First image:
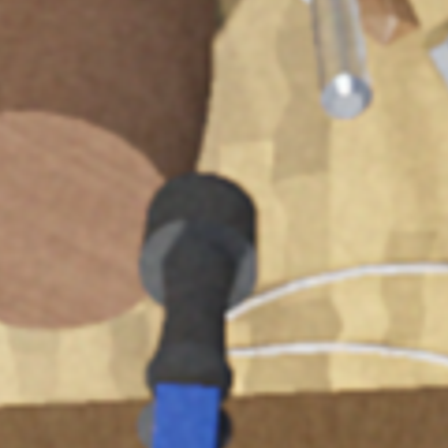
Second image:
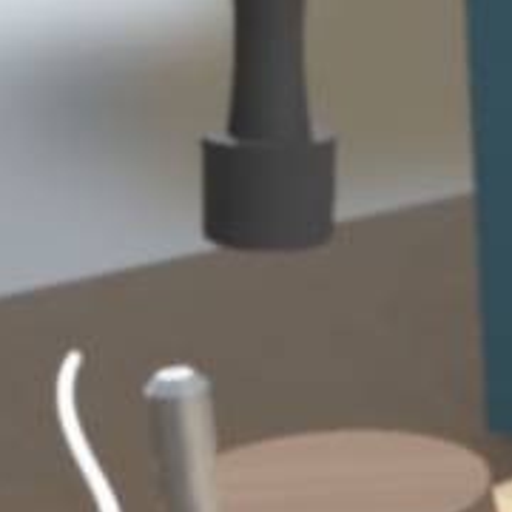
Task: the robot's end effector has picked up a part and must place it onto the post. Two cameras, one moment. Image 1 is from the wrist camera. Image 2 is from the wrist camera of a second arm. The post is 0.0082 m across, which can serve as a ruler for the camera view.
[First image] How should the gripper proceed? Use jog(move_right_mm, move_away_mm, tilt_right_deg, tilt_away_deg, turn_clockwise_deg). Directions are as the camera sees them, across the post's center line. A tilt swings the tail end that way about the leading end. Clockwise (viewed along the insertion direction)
jog(24.1, -10.9, 2, 7, 0)
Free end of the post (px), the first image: [348, 104]
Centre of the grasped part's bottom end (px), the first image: [202, 220]
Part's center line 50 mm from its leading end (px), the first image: [185, 433]
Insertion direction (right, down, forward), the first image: [0.01, -0.71, 0.71]
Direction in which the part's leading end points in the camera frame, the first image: [0.06, -0.61, 0.79]
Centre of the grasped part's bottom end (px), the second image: [268, 235]
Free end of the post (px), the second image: [174, 373]
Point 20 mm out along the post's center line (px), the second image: [154, 215]
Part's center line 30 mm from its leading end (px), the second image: [269, 8]
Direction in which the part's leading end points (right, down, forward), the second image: [0.00, 0.91, 0.41]
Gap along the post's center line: 12.2 mm
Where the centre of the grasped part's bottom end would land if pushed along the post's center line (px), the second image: [276, 321]
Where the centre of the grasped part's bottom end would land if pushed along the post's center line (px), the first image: [202, 172]
